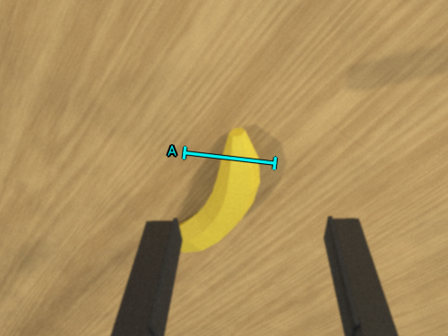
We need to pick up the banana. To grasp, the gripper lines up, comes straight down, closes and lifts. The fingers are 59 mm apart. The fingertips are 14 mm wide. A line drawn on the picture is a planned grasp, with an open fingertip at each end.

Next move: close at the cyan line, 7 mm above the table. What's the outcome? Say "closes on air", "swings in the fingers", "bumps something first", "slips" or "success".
success
